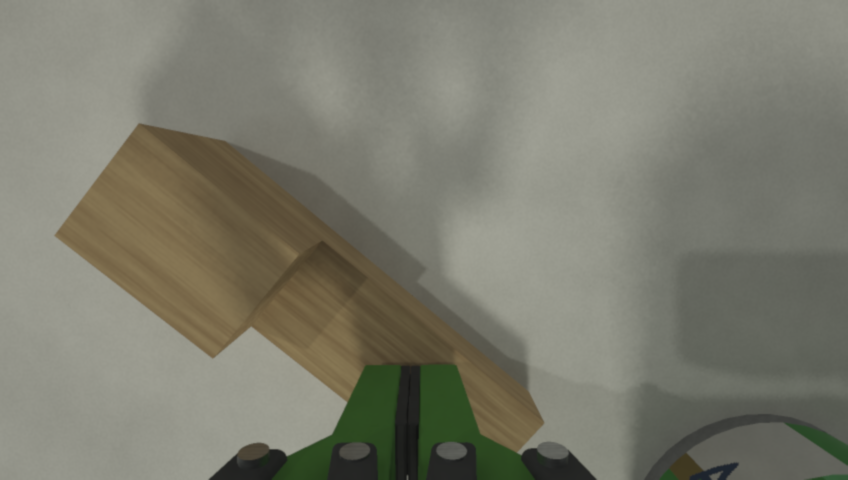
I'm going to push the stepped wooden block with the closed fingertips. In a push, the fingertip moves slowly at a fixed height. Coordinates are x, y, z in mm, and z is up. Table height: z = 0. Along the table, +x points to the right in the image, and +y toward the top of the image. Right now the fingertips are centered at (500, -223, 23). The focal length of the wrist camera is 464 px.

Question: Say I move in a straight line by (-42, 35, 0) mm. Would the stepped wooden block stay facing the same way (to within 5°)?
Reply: Yes

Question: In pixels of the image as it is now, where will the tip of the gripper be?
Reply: (225, 245)

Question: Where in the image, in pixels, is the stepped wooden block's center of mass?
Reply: (309, 296)

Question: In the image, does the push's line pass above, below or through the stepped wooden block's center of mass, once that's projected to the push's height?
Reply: Through it

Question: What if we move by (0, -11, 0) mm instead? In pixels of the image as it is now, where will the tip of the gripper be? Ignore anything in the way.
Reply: (411, 435)
